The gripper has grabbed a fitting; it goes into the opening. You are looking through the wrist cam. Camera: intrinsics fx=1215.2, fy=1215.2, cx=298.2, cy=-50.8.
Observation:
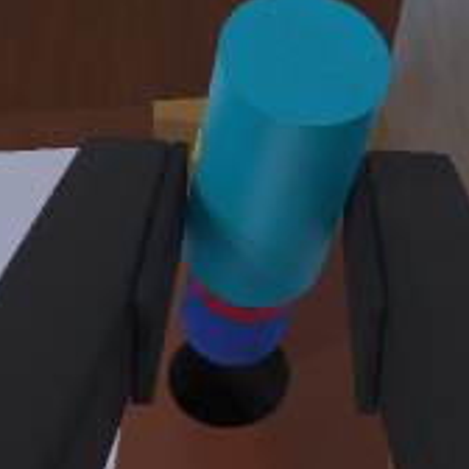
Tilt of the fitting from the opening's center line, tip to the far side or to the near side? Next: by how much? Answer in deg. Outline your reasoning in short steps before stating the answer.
Tip at (231, 318)
30 mm back along its center line: (275, 161)
If it were straight, that would be at (237, 109)
The difference has a component of 44.6 px to the near side
At about 7.24 px/mm, that's 44.6 / 7.24 = 6.2 mm
Its back end leans asin(6.2 / 30) = 12° that way, so its tip points to the far side
So: far side, 12°
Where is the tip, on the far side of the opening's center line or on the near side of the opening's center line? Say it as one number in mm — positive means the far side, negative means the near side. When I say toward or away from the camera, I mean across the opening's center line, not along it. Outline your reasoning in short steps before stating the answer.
Tip at (231, 318), opening at (228, 374)
Gap along the axis ≈ 7.3 mm
Pushed straight in, it lands at (230, 361)
Its miss has a component of 13.2 px to the far side
Scale that way ≈ 7.49 px/mm
Offset = 13.2 / 7.49 = 1.8 mm
So: 1.8
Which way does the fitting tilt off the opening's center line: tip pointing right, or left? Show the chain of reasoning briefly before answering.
Tip at (231, 318)
30 mm back along its center line: (275, 161)
If it were straight, that would be at (237, 109)
The difference has a component of 38.6 px right
At about 10.65 px/mm, that's 38.6 / 10.65 = 3.6 mm
Its back end leans asin(3.6 / 30) = 7° that way, so its tip points left
So: left
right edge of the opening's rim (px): (286, 375)
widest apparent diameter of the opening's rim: 115 px
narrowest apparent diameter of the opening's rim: 96 px
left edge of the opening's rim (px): (171, 373)
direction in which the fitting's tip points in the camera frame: [-0.17, 0.69, 0.70]
